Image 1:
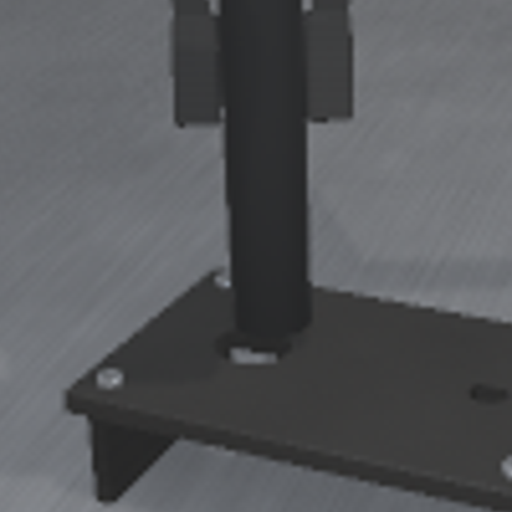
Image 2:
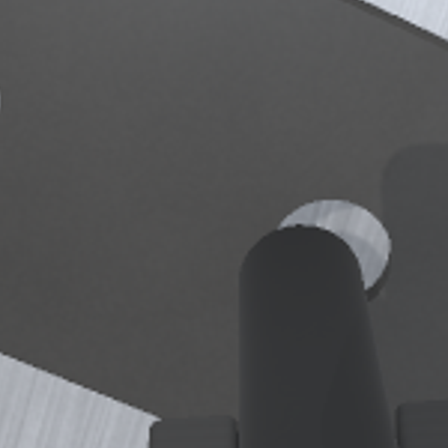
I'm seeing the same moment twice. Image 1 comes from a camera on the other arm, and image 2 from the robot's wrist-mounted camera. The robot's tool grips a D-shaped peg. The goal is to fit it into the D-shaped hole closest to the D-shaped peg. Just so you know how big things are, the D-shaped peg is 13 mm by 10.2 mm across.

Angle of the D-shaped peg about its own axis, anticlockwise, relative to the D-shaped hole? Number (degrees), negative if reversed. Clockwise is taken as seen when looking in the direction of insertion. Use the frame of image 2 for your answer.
+29
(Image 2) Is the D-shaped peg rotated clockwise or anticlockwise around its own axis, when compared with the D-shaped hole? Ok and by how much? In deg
29 deg anticlockwise
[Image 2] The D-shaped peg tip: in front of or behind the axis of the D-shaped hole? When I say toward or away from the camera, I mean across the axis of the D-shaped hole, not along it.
Behind
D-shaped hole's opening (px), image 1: (253, 344)
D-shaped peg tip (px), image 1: (272, 320)
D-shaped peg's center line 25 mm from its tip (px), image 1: (266, 177)
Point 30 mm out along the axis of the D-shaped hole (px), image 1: (248, 173)
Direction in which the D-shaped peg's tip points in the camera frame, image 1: [0.00, 0.87, 0.49]
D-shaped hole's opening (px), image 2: (330, 258)
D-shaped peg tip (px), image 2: (300, 283)
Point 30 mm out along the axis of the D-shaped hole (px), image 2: (343, 379)
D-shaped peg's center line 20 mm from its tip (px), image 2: (308, 363)
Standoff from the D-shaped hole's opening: 3.8 mm
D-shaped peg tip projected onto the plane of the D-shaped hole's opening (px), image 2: (299, 270)
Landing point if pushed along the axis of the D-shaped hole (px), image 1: (273, 340)
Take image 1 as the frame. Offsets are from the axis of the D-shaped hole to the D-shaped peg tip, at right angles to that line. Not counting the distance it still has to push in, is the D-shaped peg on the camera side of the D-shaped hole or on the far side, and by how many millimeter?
On the far side, 1.2 mm.
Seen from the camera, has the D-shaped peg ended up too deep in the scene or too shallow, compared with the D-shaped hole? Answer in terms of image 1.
Too deep
